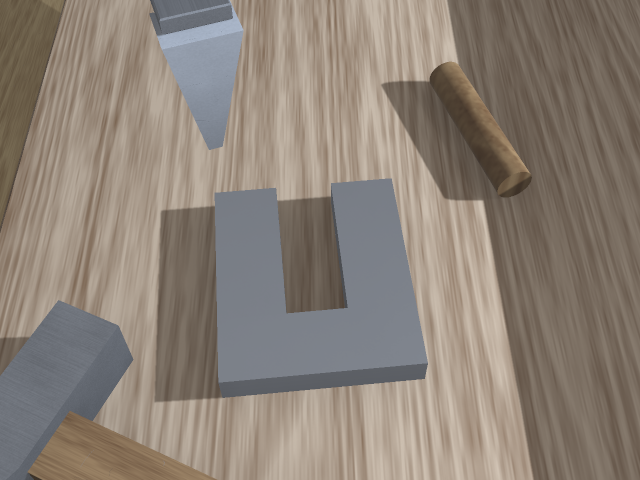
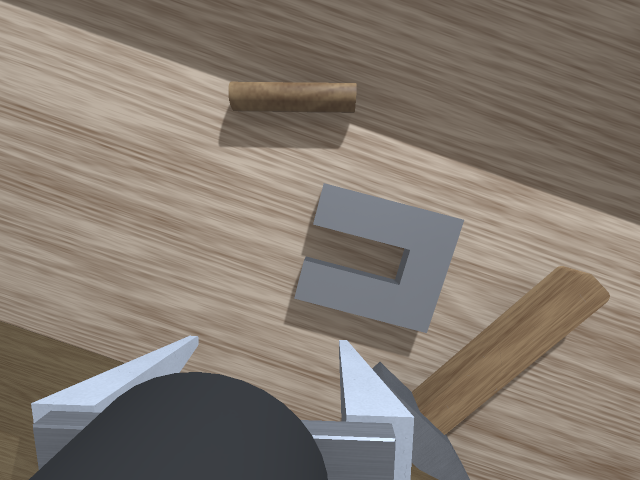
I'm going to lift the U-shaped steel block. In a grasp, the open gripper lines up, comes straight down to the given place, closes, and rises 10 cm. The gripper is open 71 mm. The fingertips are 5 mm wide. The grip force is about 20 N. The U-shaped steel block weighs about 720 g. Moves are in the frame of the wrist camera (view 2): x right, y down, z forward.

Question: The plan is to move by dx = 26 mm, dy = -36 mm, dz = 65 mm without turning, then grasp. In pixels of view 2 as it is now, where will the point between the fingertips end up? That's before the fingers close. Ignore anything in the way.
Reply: (319, 260)

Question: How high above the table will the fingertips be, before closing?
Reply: 8 mm

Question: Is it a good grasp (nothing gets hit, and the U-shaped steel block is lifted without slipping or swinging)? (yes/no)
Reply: no

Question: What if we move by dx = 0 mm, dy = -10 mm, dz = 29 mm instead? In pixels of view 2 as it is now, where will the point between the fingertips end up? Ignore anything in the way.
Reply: (276, 307)

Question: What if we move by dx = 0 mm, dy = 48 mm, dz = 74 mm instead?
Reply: (285, 370)

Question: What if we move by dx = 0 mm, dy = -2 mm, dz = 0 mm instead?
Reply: (268, 338)

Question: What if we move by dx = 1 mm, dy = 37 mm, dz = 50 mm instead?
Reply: (282, 371)

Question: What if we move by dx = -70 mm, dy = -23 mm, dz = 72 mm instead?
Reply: (192, 277)

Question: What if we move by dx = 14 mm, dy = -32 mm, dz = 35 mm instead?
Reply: (300, 270)

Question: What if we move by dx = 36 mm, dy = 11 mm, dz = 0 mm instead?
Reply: (340, 364)
